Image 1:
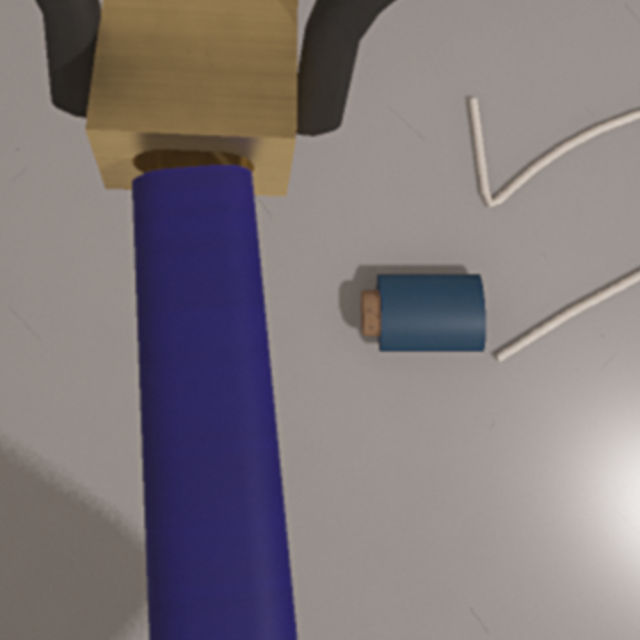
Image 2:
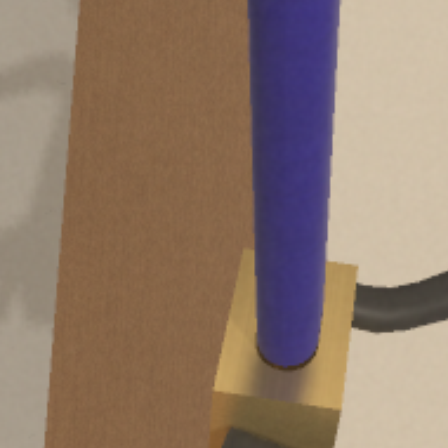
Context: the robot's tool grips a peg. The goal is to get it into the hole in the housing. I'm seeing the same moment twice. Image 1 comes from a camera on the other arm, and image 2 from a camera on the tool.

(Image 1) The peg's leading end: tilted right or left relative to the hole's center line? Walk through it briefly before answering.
Leading end at (192,179)
50 mm back along its center line: (220,594)
If it were straight, that would be at (161,598)
The difference has a component of 59.1 px right
At about 8.9 px/mm, that's 59.1 / 8.9 = 6.6 mm
Its rear end leans asin(6.6 / 50) = 8° that way, so its leading end points left
Final answer: left
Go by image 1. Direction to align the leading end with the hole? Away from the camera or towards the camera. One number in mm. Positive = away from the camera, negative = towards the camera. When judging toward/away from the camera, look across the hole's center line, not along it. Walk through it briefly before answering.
Image 1: leading end at (192,179), hole at (193,165)
Image 2: leading end at (290,316), hole at (289,324)
Let g be the gap along the axis, d the offset away from image 1's camera, and s the offset to the right in image 1
s ≈ 0.0 mm
In image 1 it looks 1.9 mm out along the axis: 0.92 g + 0.39 d = 1.9
In image 2 it looks 0.0 mm across the axis (right is positive): -1.0 d - 0.08 s = 0.0
Solving: g = 2.1 mm, d = 0.0 mm
Final answer: 0.0
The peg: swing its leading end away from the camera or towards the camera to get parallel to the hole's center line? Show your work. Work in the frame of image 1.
If it were straight, the peg would be seen about 68° from end-on
It's seen about 71° from end-on
Its rear end leans 71 - 68 = 3° away from the camera, so its leading end points towards the camera
Final answer: away
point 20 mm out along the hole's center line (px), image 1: (182,310)
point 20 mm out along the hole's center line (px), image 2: (300,250)
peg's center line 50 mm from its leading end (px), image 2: (293,142)
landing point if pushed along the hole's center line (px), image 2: (289,324)
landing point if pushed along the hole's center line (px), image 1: (193,165)
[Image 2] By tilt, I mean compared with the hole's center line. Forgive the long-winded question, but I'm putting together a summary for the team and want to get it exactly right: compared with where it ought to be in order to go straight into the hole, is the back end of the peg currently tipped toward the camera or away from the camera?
Toward
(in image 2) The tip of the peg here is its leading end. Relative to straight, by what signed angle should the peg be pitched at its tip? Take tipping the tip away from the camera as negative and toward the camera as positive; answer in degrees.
+7°
